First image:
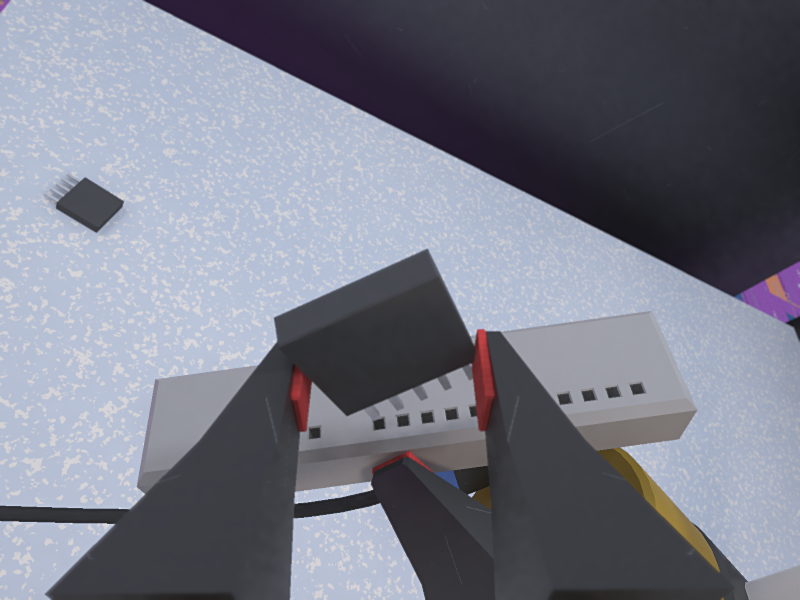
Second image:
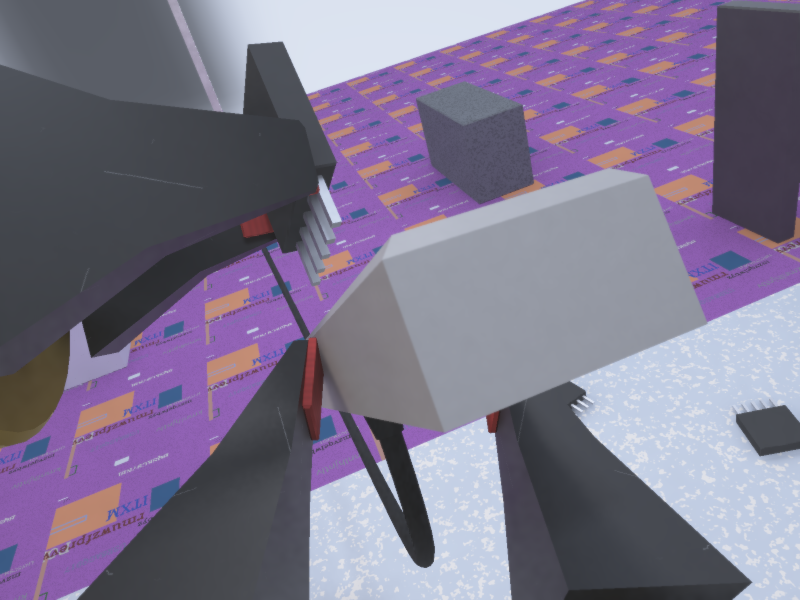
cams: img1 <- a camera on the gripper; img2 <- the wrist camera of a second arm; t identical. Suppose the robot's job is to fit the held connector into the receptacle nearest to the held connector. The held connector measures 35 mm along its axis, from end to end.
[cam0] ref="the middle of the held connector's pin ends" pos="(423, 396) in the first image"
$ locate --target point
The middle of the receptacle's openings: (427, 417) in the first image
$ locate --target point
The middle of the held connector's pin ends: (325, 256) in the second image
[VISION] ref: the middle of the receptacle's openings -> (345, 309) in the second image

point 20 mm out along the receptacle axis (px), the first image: (420, 366)
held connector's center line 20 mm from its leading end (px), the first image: (387, 345)
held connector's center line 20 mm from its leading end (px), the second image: (286, 162)
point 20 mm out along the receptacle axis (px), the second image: (306, 198)
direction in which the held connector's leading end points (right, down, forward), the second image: [0.39, 0.87, -0.31]
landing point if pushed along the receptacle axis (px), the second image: (344, 309)
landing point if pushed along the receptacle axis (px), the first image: (426, 418)

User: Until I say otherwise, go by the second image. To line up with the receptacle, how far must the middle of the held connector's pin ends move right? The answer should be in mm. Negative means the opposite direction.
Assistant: 0.3

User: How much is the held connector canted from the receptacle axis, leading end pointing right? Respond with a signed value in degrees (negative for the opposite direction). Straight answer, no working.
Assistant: 3

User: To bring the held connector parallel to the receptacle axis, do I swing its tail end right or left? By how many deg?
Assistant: 3 deg right

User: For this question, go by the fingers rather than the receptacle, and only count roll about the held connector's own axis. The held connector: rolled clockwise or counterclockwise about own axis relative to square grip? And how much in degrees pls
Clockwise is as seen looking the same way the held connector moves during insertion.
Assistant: 15 deg counterclockwise

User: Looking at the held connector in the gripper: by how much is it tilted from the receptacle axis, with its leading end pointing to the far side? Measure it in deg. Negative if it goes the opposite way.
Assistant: -14

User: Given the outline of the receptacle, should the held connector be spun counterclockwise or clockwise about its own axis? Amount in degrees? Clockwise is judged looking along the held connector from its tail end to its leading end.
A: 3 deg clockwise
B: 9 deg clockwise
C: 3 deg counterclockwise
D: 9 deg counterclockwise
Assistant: B
